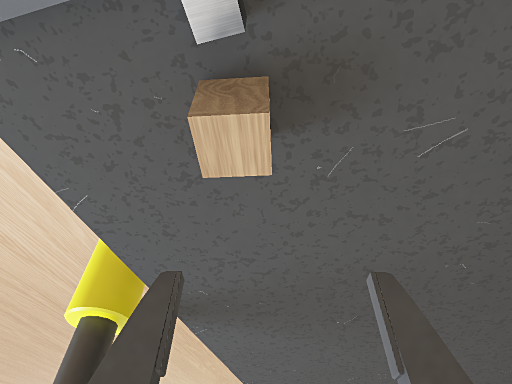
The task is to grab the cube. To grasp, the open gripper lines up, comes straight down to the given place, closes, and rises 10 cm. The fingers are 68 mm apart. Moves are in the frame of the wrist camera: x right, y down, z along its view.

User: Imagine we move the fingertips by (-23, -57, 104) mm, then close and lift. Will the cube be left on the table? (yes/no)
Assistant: yes

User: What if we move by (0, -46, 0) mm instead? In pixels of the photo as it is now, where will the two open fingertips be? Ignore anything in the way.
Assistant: (183, 149) and (367, 149)

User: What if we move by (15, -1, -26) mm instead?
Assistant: (213, 296) and (454, 297)

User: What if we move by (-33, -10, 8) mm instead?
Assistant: (105, 245) and (276, 245)

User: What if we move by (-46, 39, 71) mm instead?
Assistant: (134, 308) and (247, 308)

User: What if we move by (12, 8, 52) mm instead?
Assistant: (229, 262) and (355, 263)

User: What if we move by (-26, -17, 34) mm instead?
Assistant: (146, 220) and (286, 220)

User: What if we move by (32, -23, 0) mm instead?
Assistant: (270, 213) and (456, 213)

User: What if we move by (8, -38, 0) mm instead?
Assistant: (204, 173) and (388, 172)
